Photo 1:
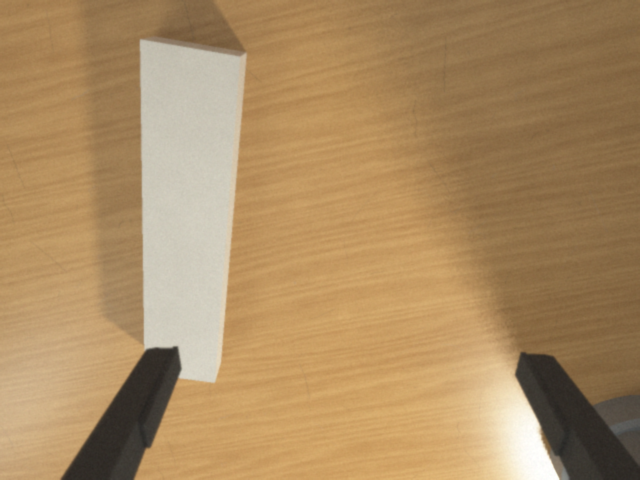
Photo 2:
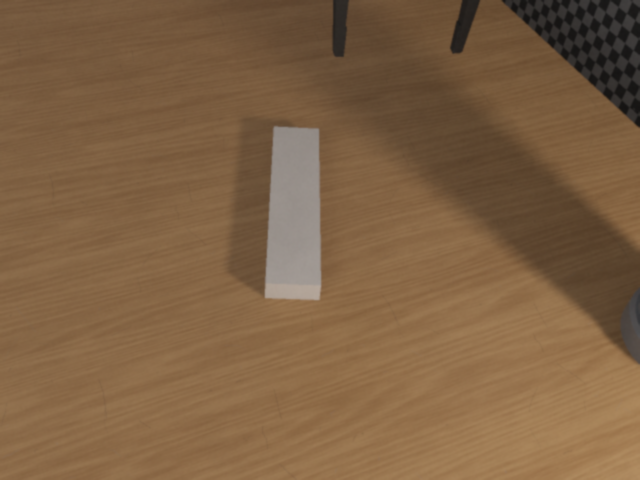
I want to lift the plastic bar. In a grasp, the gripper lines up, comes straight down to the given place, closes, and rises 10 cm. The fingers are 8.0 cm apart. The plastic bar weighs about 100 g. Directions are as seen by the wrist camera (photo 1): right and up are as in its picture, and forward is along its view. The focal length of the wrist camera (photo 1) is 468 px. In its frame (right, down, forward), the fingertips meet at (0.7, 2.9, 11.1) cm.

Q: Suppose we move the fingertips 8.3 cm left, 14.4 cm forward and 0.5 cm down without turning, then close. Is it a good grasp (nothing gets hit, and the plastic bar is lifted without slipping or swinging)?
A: Yes.
